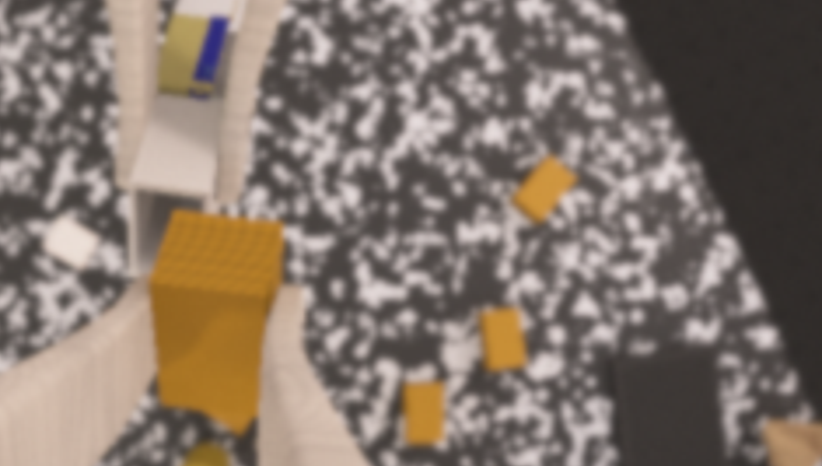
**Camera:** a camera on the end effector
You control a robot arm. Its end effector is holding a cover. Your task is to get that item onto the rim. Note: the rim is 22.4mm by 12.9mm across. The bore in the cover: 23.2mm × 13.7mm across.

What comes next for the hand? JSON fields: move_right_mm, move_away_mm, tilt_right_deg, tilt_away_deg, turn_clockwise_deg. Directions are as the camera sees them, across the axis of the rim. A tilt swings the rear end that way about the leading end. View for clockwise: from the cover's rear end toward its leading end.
{"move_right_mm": -11.3, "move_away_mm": 5.5, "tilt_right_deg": 4, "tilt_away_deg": 4, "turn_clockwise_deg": 5}

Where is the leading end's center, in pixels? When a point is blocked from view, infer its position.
(229, 279)

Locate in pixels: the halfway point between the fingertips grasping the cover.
(220, 322)

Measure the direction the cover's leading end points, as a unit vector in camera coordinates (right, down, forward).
[0.08, -0.62, 0.78]

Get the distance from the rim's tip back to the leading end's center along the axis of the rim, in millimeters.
11.3 mm

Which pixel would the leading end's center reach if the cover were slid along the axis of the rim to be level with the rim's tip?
(239, 228)

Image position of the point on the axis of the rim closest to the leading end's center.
(155, 286)

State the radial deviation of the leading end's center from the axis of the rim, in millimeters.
12.6 mm
